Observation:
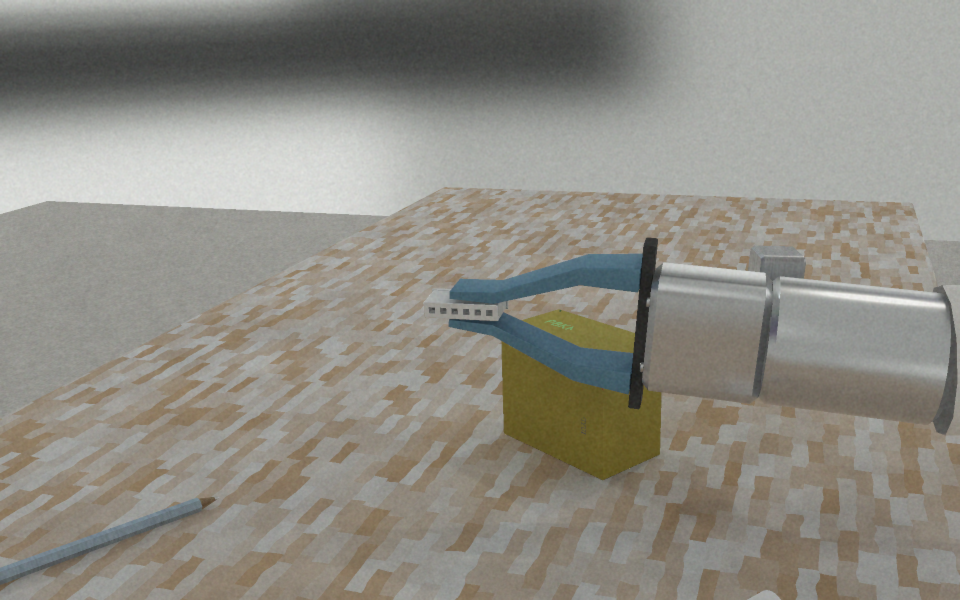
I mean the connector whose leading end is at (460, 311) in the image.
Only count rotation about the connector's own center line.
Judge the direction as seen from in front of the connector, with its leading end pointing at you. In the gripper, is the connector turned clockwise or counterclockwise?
counterclockwise
